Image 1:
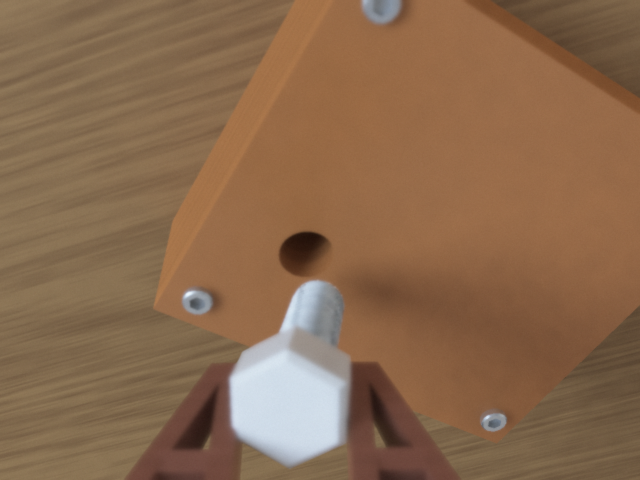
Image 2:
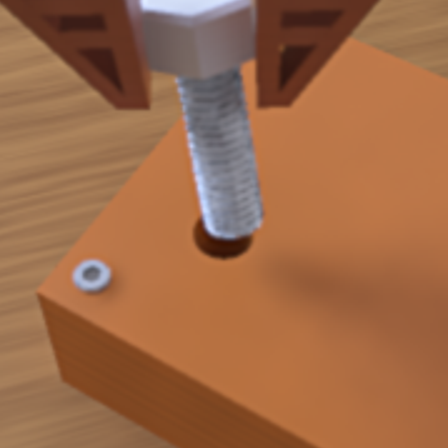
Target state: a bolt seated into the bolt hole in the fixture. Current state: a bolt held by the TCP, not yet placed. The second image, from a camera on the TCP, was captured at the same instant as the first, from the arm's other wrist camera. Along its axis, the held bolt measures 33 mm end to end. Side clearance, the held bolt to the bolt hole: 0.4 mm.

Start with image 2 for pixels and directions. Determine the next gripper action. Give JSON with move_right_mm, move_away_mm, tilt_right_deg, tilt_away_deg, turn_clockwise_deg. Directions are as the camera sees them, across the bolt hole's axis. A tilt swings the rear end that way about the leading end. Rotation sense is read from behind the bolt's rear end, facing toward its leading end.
{"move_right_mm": -1.5, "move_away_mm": 3.5, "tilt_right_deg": 9, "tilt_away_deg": -17, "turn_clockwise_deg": 0}
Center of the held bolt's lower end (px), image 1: (318, 303)
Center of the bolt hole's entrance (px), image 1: (306, 254)
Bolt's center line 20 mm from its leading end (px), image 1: (302, 361)
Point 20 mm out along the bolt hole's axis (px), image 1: (313, 338)
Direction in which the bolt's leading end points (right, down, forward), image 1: [0.10, -0.27, 0.96]
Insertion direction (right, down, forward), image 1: [-0.06, -0.55, 0.83]
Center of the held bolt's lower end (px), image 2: (234, 221)
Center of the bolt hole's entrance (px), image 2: (223, 233)
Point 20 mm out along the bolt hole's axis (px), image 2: (225, 142)
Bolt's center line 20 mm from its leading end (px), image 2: (211, 89)
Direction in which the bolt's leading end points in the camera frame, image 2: [0.13, 0.76, 0.63]
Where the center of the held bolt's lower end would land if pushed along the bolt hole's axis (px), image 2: (233, 254)
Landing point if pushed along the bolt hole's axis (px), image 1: (315, 272)
